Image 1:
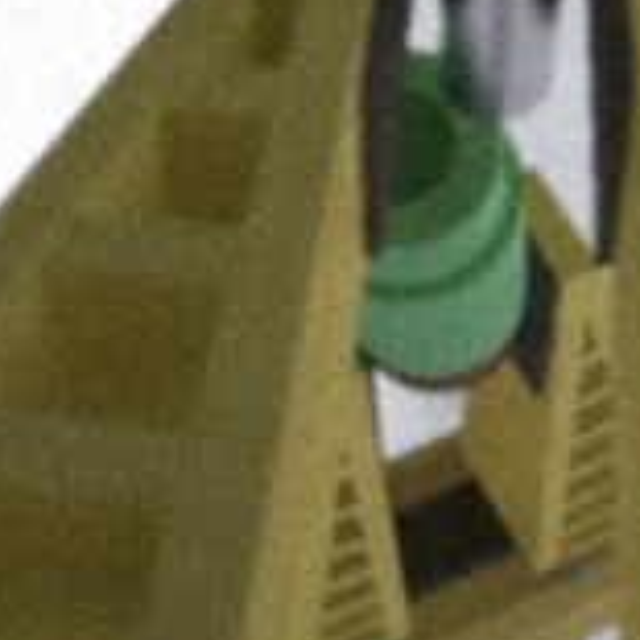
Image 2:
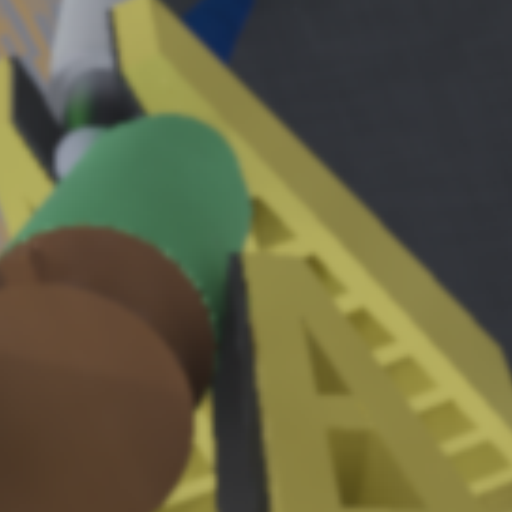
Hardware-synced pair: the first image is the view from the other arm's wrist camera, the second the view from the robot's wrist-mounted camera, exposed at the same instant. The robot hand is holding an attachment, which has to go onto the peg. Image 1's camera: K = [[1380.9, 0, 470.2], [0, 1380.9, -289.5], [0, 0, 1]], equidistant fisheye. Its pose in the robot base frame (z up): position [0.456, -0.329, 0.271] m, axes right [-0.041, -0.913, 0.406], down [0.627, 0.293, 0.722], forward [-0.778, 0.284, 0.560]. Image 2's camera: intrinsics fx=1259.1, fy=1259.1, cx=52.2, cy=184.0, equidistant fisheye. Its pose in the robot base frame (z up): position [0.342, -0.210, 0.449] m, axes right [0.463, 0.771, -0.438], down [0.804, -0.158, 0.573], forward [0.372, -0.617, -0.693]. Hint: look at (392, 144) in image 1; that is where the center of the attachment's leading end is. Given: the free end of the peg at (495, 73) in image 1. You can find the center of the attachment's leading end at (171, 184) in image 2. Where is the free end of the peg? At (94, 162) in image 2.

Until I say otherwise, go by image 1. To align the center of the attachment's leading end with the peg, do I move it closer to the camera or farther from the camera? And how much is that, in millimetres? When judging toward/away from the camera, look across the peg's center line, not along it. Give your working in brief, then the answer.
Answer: Image 1: leading end at (392, 144), peg at (495, 73)
Image 2: leading end at (171, 184), peg at (94, 162)
Let g be the gap along the axis, d the offset away from image 1's camera, and s the offset to the right in image 1
s ≈ -7.5 mm
In image 1 it looks 5.8 mm out along the axis: 0.59 g - 0.81 d - 0.05 s = 5.8
In image 2 it looks 8.7 mm across the axis (right is positive): -0.48 d - 0.88 s = 8.7
Solving: g = 3.2 mm, d = -4.4 mm
So: Farther, 4.4 mm
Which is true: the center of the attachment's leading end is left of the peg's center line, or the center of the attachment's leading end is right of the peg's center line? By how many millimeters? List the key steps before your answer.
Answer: Leading end at (392, 144), peg at (495, 73)
Gap along the axis ≈ 3.3 mm
Pushed straight on, it lands at (391, 120)
Its miss has a component of 103.0 px left
Scale that way ≈ 13.72 px/mm
Offset = 103.0 / 13.72 = 7.5 mm
So: Left, 7.5 mm
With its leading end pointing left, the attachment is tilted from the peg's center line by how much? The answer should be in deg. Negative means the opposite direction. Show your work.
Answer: Leading end at (392, 144)
50 mm back along its center line: (432, 293)
If it were straight, that would be at (405, 400)
The difference has a component of 25.6 px right
At about 9.56 px/mm, that's 25.6 / 9.56 = 2.7 mm
Its tail end leans asin(2.7 / 50) = 3° that way, so its leading end points left
So: 3
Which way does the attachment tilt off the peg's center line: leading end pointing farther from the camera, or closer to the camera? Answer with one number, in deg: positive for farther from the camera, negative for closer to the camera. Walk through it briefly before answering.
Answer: Leading end at (392, 144)
50 mm back along its center line: (432, 293)
If it were straight, that would be at (405, 400)
The difference has a component of 101.6 px farther from the camera
At about 8.39 px/mm, that's 101.6 / 8.39 = 12.1 mm
Its tail end leans asin(12.1 / 50) = 14° that way, so its leading end points closer to the camera
So: -14
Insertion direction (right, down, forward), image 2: [0.07, -0.45, 0.89]
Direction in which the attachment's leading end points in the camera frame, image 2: [0.22, -0.26, 0.94]
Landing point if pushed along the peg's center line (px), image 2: (170, 171)
